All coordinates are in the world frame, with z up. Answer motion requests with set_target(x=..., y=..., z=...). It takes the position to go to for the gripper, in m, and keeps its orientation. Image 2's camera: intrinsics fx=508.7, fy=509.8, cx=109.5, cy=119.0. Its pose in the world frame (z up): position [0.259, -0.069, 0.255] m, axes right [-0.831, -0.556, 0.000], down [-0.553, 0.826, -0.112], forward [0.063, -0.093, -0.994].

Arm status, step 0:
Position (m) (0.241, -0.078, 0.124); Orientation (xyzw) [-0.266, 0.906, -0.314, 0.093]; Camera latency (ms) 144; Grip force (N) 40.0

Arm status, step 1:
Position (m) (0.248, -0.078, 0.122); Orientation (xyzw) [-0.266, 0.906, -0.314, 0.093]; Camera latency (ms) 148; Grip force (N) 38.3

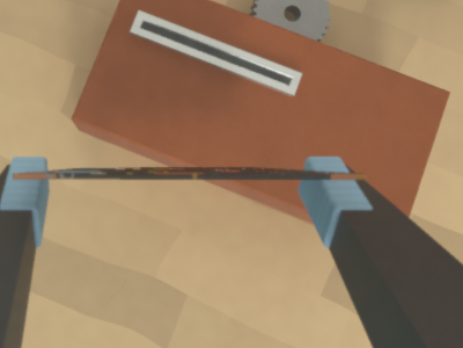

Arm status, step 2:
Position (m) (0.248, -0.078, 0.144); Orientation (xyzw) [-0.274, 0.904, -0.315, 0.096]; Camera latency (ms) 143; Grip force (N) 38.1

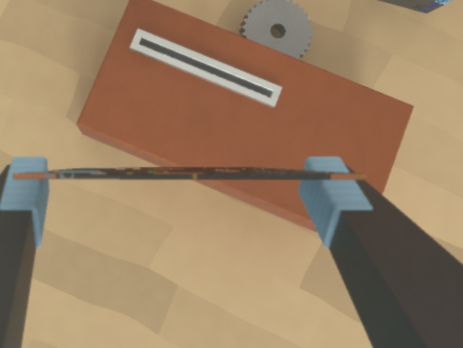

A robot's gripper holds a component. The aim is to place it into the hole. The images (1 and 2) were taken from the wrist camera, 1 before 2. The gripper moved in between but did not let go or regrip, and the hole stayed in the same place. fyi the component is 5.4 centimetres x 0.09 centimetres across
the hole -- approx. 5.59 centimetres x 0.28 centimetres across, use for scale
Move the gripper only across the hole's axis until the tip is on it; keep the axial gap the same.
set_target(x=0.255, y=-0.122, z=0.144)
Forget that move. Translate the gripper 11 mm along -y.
set_target(x=0.248, y=-0.089, z=0.144)
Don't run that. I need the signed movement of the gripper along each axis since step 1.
(0.000, 0.000, 0.022)
